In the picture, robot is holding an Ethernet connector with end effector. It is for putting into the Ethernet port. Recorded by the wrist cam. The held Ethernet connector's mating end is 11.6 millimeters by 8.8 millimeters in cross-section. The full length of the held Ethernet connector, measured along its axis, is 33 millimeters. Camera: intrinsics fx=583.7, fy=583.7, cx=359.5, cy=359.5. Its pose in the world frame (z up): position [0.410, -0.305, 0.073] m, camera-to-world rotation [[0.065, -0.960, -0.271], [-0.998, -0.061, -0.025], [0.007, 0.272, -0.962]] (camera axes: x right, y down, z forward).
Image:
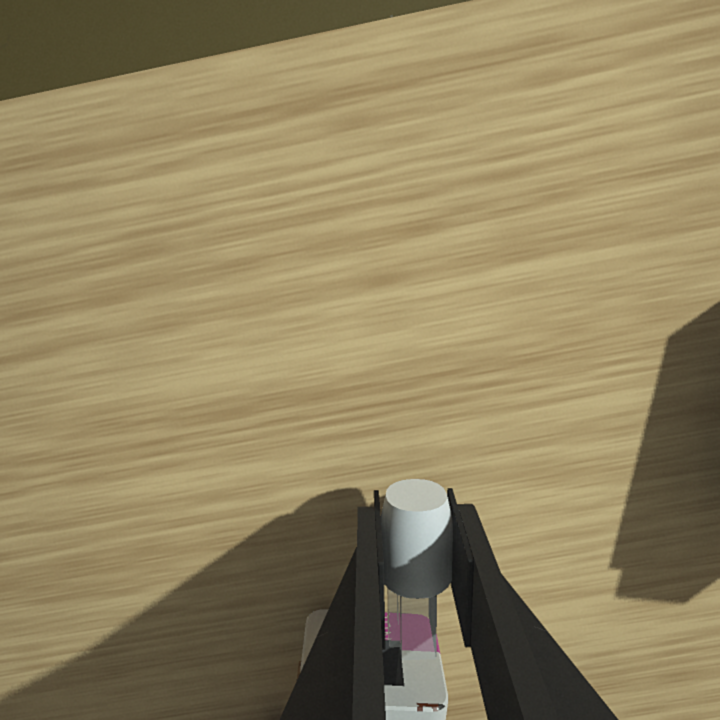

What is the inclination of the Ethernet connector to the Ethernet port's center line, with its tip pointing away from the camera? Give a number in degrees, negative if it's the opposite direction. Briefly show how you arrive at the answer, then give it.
If it were straight, the Ethernet connector would be seen about 49° from end-on
It's seen about 46° from end-on
Its rear end leans 49 - 46 = 3° toward the camera, so its tip points away from the camera
So: 3
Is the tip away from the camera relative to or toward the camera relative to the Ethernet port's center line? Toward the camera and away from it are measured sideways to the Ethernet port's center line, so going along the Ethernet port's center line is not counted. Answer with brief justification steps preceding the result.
Tip at (415, 637), Ethernet port at (384, 661)
Gap along the axis ≈ 7.9 mm
Pushed straight in, it lands at (412, 669)
Its miss has a component of 3.5 px toward the camera
Scale that way ≈ 3.7 px/mm
Offset = 3.5 / 3.7 = 0.9 mm
So: toward
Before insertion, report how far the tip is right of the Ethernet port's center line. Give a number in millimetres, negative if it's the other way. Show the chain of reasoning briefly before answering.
Tip at (415, 637), Ethernet port at (384, 661)
Gap along the axis ≈ 7.9 mm
Pushed straight in, it lands at (412, 669)
Its miss has a component of 28.4 px right
Scale that way ≈ 4.88 px/mm
Offset = 28.4 / 4.88 = 5.8 mm
So: 5.8
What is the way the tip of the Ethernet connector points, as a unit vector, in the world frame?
[-0.99, -0.09, -0.04]
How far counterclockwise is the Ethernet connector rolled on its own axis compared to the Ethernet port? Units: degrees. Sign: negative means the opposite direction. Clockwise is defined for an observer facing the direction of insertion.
1
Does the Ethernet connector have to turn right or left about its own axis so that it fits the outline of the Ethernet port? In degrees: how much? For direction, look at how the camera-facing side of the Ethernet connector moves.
left, 1°
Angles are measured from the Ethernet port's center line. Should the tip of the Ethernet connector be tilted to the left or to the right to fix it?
The tip should be tilted to the left.
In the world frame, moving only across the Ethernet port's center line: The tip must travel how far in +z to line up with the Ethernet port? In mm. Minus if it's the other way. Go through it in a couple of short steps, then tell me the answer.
Move right ≈ -5.8 mm, along [0.00, -0.99, 0.15]
Move away from the camera ≈ 0.9 mm, along [0.00, -0.15, -0.99]
z: -5.8 × 0.15 + 0.9 × -0.99 = -1.8 mm
So: -1.8
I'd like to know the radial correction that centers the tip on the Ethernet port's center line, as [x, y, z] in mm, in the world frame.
[0.0, 5.6, -1.8]
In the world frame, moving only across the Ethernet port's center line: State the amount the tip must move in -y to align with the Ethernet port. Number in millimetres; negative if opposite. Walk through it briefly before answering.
Move right ≈ -5.8 mm, along [0.00, -0.99, 0.15]
Move away from the camera ≈ 0.9 mm, along [0.00, -0.15, -0.99]
y: -5.8 × -0.99 + 0.9 × -0.15 = 5.6 mm
So: -5.6
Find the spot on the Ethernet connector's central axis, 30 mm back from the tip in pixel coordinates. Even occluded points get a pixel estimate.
(416, 508)
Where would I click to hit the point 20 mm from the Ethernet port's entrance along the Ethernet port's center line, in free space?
(392, 578)
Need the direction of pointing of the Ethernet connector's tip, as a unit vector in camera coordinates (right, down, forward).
[0.03, 0.95, 0.31]
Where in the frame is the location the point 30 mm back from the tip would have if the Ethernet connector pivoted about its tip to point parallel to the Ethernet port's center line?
(430, 504)
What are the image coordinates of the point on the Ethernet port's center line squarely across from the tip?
(387, 630)
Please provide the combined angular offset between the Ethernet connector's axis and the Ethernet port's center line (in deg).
6°
